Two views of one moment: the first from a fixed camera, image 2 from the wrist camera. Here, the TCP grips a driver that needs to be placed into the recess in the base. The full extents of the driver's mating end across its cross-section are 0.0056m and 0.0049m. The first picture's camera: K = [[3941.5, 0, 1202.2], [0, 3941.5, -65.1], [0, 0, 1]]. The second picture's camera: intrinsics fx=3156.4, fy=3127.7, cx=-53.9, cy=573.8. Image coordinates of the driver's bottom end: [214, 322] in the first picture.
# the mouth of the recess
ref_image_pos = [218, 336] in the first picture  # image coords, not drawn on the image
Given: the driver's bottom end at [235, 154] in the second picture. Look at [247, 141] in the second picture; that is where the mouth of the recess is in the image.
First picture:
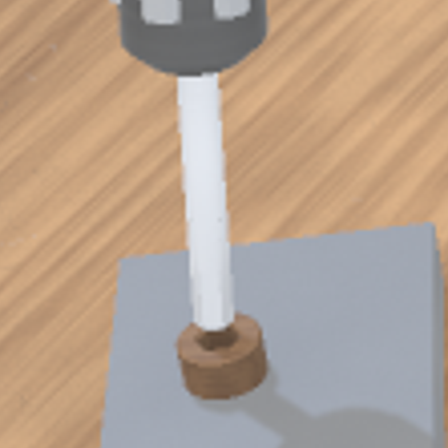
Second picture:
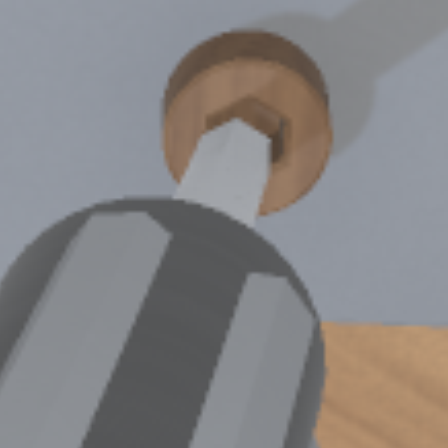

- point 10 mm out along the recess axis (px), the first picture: [207, 281]
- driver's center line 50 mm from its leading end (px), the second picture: [145, 380]
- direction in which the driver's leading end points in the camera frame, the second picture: [0.19, -0.38, 0.91]
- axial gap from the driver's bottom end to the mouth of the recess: 2 mm
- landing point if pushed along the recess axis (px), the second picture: [235, 145]
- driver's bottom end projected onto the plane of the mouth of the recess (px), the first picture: [216, 333]
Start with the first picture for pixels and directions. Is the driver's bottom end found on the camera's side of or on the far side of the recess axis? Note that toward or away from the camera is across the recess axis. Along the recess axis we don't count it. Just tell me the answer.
far side
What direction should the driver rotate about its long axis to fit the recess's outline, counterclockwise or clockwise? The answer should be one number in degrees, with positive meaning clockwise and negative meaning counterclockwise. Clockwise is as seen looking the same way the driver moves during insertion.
0.9
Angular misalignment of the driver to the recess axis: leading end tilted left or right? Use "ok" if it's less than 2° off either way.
left
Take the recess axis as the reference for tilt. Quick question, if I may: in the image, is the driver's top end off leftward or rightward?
It is off 6.3° rightward.
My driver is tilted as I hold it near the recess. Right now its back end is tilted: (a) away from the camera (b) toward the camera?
a
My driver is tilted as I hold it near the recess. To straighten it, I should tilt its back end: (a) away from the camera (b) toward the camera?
b
